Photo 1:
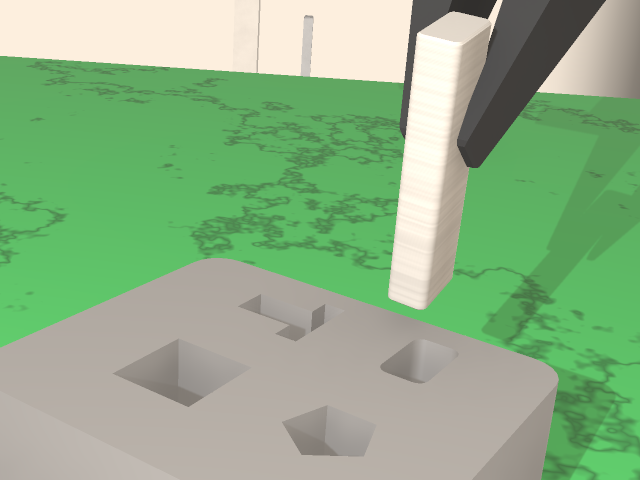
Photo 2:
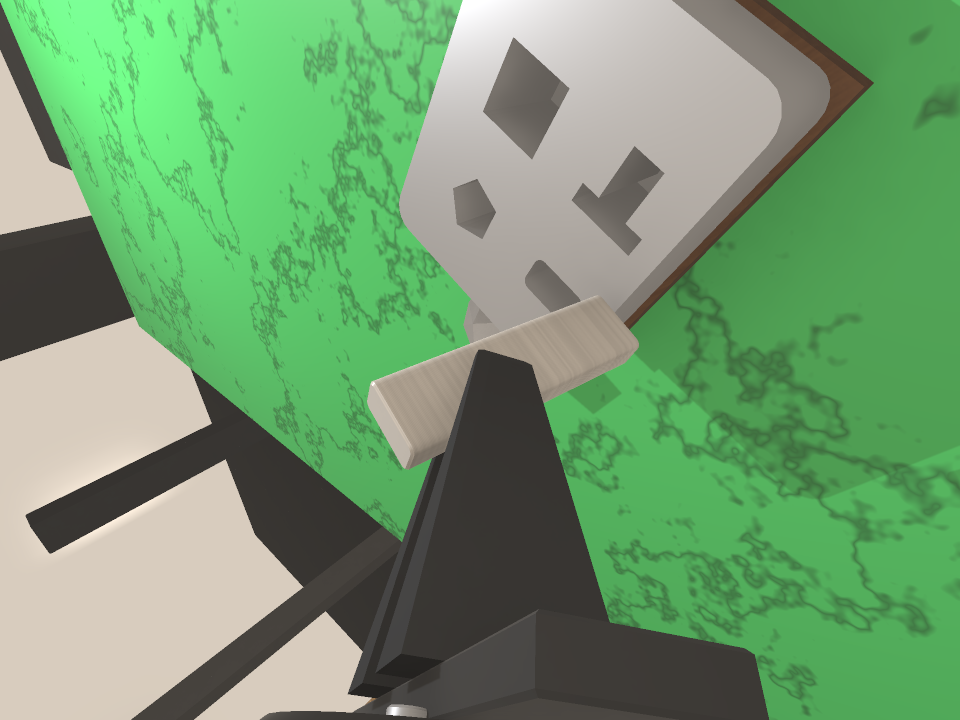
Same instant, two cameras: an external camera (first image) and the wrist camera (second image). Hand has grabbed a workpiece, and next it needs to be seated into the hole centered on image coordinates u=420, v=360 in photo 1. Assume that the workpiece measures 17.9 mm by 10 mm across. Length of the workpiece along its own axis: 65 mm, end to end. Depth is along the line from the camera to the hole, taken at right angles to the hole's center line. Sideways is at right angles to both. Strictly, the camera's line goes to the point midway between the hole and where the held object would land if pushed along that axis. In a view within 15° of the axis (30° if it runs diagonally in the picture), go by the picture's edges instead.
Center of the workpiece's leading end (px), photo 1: (420, 287)
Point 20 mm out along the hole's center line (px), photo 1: (429, 277)
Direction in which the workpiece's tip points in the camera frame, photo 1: [-0.05, 0.84, 0.54]
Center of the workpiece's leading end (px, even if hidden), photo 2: (611, 328)
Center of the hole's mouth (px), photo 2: (552, 292)
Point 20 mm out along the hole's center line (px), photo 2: (508, 316)
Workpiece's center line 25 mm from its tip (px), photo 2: (539, 360)
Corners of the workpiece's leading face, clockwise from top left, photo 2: (599, 294), (640, 343), (623, 362), (584, 315)
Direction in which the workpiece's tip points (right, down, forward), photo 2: [0.81, -0.33, 0.49]
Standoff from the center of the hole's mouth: 6.9 mm
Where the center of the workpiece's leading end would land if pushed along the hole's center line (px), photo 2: (624, 319)
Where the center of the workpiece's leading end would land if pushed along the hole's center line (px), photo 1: (417, 313)
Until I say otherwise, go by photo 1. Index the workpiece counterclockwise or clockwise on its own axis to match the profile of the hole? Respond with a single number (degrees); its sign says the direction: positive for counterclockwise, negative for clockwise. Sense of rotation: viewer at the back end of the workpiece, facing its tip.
-3
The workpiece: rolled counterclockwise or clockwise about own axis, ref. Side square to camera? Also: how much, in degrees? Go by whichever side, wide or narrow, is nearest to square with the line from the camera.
21° clockwise
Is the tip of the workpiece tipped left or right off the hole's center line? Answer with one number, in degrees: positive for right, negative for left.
-1
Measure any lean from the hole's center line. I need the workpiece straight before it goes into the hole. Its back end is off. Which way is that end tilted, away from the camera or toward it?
Toward the camera.
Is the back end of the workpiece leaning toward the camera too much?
Yes
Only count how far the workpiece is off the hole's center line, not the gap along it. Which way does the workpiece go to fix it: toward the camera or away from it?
Toward the camera, 23.8 mm.
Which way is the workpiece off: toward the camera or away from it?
Away from the camera, 23.8 mm.
